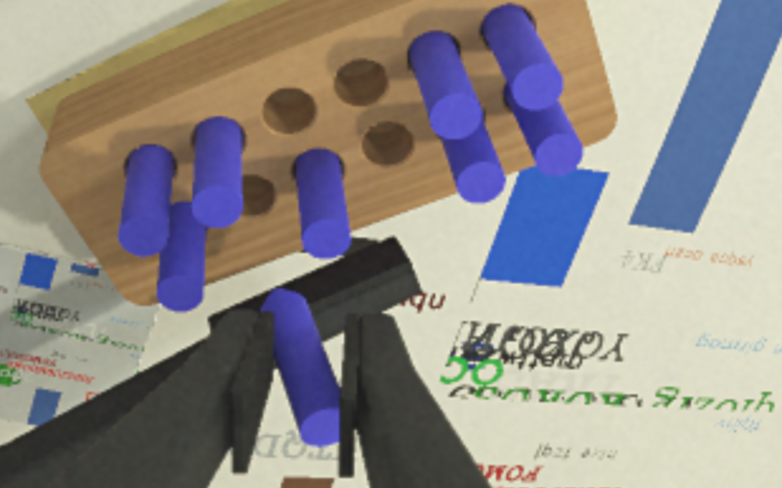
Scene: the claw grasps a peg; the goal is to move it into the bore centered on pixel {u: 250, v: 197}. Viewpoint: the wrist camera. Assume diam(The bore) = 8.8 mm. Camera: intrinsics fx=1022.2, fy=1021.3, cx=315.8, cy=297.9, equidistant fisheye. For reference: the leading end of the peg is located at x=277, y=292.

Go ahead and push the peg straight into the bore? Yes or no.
No. Swing the peg's back end 11° left, pivoting on its leading end. Shift the peg 0.0039 m left and 0.0061 m towards the camera. Then slide it straight in.
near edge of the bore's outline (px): x=249, y=176
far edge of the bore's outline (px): x=251, y=217
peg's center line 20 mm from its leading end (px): x=307, y=374
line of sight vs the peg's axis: 40°
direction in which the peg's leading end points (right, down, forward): [-0.25, -0.61, 0.75]
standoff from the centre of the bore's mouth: 0.0191 m
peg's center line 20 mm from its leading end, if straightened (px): x=282, y=378
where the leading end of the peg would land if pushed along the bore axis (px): x=273, y=224
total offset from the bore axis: 0.0072 m
